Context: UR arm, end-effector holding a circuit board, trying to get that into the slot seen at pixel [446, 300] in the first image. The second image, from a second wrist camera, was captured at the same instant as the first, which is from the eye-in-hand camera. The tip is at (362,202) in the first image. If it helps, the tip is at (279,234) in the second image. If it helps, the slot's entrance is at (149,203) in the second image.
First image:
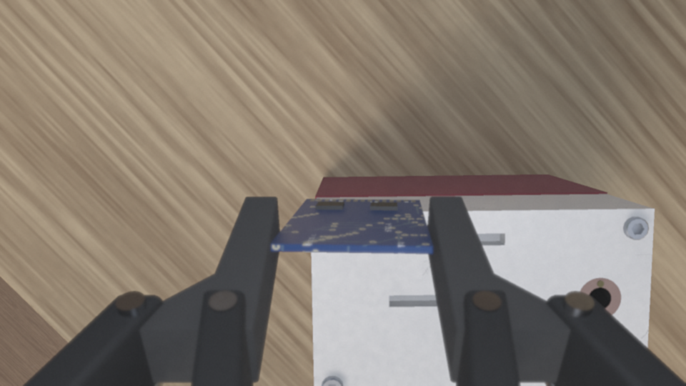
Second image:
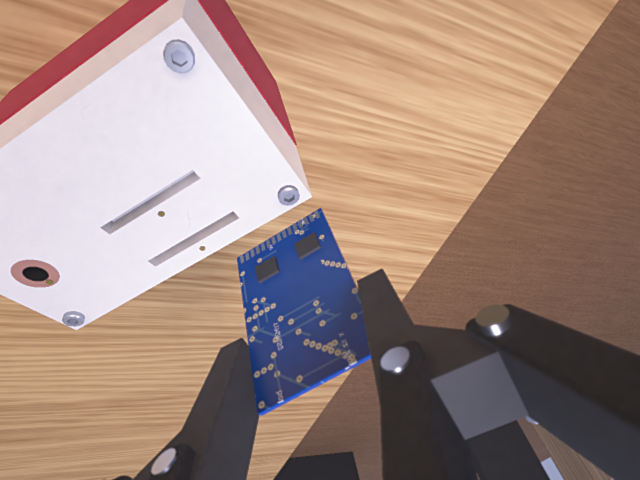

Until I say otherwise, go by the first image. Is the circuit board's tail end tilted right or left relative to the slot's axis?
Left
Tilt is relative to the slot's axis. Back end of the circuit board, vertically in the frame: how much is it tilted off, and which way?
2°, down
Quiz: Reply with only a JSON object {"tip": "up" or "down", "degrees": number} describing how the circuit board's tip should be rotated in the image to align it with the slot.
{"tip": "down", "degrees": 2}
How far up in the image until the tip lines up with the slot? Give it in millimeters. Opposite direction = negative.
-29.9
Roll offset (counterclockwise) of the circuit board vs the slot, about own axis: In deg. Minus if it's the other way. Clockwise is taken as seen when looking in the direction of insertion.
-1
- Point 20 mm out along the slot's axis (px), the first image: (458,324)
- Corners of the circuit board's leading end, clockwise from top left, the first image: (306,198), (419,199), (419,205), (306,204)
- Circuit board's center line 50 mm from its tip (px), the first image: (351,245)
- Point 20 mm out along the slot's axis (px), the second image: (140,251)
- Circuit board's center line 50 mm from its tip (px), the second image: (317,370)
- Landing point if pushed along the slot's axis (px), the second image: (277,226)
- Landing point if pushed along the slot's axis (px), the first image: (362,200)
